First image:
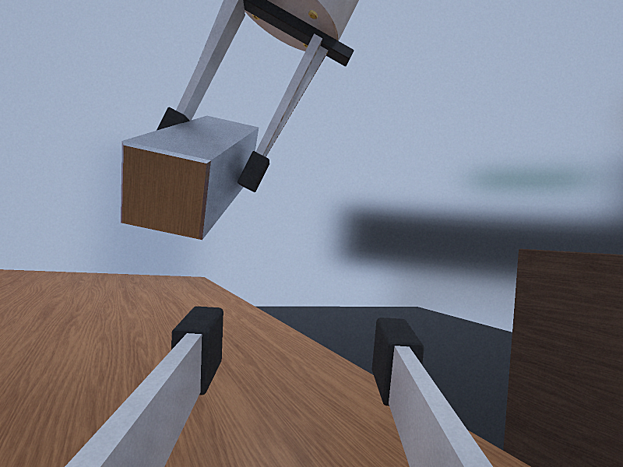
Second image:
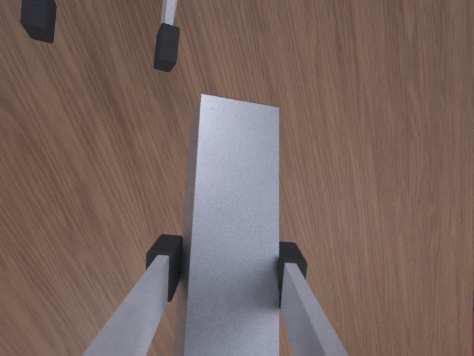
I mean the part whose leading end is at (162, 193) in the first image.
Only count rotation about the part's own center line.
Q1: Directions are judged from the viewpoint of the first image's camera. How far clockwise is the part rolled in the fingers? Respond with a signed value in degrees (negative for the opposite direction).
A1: -15

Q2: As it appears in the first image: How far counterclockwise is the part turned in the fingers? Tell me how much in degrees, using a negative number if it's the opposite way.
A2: 15

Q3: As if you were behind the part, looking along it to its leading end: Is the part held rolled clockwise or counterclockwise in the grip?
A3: clockwise

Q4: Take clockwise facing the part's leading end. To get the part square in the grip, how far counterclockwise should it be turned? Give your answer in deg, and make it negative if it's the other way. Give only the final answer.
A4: -15
